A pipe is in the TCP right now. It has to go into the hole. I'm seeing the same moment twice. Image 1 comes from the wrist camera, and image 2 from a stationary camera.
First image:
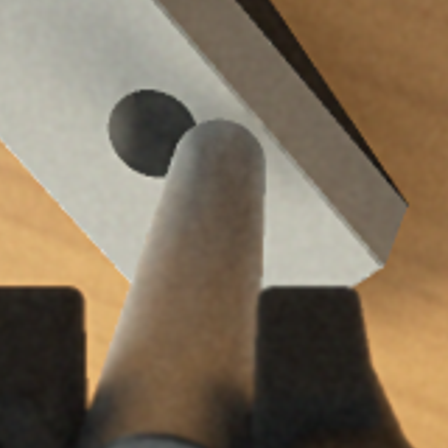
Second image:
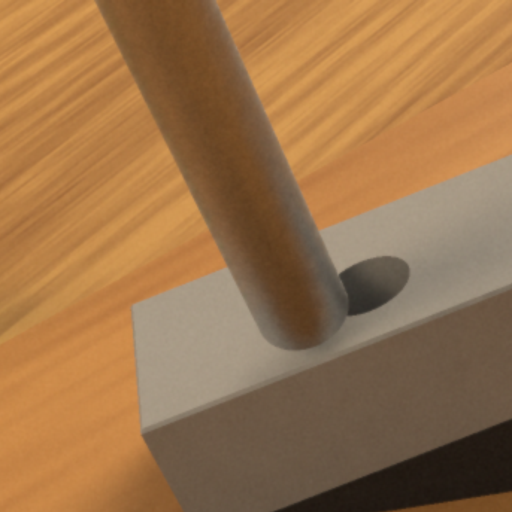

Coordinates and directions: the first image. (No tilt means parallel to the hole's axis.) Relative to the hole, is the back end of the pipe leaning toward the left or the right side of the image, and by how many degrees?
Toward the right side, 12.0 degrees
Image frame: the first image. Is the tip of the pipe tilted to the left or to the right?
The tip is tilted to the left.
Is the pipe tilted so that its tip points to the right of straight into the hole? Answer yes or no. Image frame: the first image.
no
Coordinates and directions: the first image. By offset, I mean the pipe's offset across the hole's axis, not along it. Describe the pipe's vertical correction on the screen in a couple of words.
Move it up
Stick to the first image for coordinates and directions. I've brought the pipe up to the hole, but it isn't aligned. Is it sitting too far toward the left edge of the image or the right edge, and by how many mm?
The right edge, 8.6 mm
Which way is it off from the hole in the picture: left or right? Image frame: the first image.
Right
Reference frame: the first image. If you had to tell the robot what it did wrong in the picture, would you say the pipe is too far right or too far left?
I'd say it's too far right.
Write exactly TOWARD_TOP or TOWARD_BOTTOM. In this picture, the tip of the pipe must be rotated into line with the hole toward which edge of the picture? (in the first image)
TOWARD_TOP
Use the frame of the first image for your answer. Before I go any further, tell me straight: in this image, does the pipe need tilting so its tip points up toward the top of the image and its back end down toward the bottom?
Yes
